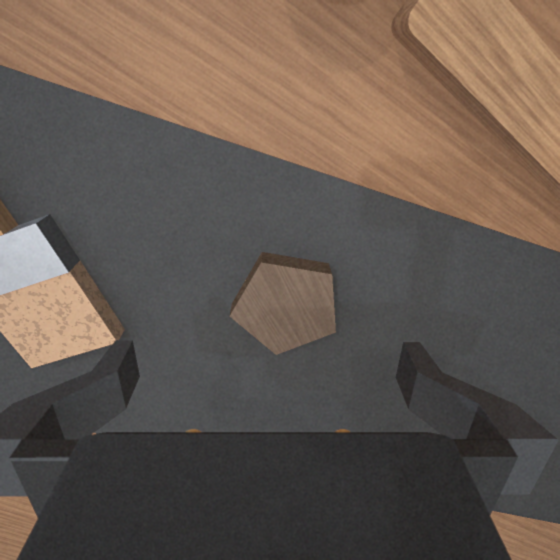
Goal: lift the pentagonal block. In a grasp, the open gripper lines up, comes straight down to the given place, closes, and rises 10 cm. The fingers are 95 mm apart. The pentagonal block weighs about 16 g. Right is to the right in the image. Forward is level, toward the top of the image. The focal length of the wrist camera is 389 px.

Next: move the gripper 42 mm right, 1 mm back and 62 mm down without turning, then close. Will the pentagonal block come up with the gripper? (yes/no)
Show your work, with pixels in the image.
Open fingertips: (258, 278) and (446, 280)
Their height above the table: 8 mm
Way in: a finger hits the pentagonal block at (246, 297).
Answer: no

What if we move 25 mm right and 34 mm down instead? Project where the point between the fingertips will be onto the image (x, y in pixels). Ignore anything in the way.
(326, 307)

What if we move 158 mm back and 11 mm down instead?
(272, 559)
